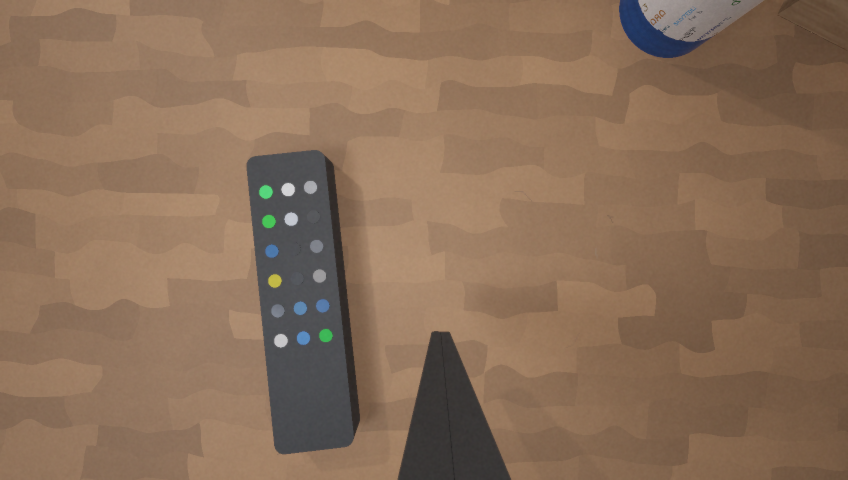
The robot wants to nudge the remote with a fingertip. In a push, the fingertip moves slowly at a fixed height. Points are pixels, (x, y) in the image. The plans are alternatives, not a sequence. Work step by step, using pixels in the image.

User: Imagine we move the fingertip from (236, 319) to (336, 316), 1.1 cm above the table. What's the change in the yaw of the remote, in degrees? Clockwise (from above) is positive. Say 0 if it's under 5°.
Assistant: Center of mass: (305, 297)
Looking along the push, its line passes 1.0 cm right of the center of mass.
Pushing on the right turns it counterclockwise.
Answer: -26

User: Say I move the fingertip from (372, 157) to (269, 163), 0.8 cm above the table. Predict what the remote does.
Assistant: Center of mass: (305, 297)
Looking along the push, its line passes 7.8 cm right of the center of mass.
Pushing on the right turns it counterclockwise.
Answer: It slides, and turns counterclockwise by about 25° (seen from above).

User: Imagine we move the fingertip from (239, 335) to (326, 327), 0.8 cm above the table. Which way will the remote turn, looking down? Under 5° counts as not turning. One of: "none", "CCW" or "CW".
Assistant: Center of mass: (305, 297)
Looking along the push, its line passes 1.8 cm right of the center of mass.
Pushing on the right turns it counterclockwise.
Answer: CCW
